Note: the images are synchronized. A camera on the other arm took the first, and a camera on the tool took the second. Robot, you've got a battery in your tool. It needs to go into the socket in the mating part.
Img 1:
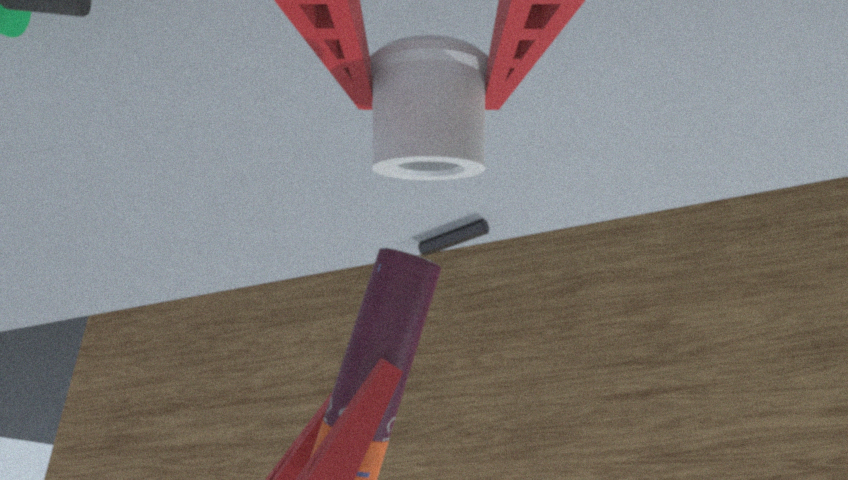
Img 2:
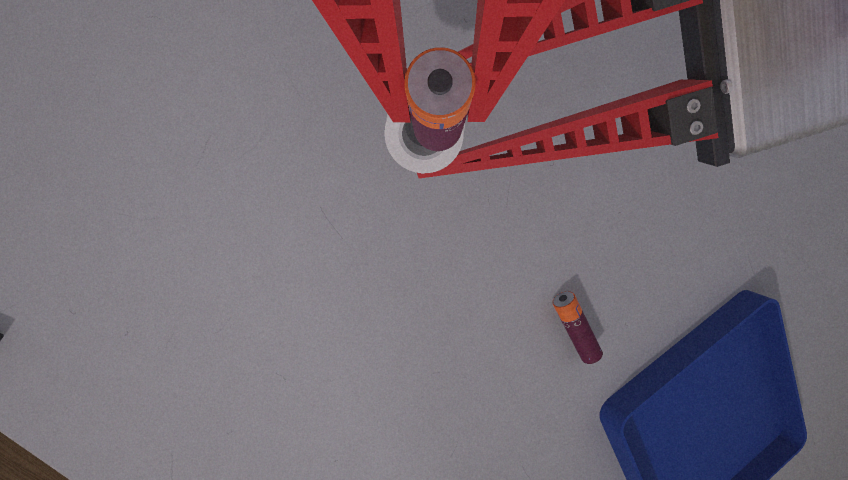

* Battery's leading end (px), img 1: [410, 257]
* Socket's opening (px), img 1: [428, 169]
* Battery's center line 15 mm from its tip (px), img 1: [389, 323]
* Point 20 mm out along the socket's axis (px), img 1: [428, 255]
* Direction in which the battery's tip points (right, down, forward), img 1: [0.30, -0.94, 0.16]
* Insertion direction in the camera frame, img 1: [0.01, -1.00, 0.08]
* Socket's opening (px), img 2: [424, 134]
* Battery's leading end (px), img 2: [437, 127]
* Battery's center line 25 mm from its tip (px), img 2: [438, 109]
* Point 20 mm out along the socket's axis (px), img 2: [422, 144]
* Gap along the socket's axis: 21 mm
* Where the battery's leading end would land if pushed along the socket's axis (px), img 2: [437, 118]
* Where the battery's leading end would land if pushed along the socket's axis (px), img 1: [411, 163]

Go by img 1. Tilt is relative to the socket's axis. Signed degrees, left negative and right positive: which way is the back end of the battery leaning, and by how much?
-17°

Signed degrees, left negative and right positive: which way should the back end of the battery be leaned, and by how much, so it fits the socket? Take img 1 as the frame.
+17°

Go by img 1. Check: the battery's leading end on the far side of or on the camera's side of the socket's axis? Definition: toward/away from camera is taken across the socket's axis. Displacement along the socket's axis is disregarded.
Camera's side

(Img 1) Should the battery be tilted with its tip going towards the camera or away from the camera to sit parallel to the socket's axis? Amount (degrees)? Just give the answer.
5 degrees towards

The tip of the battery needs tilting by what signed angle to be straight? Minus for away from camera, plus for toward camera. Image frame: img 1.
+5°
